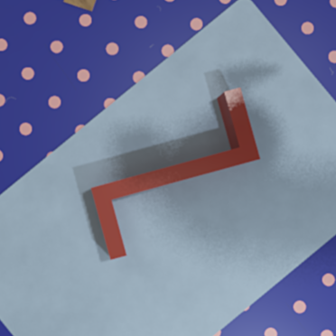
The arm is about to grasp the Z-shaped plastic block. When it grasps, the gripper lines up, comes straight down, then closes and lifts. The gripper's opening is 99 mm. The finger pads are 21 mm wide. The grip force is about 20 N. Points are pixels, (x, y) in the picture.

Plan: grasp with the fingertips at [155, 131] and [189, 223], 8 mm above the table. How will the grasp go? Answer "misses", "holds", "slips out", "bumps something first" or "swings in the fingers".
holds
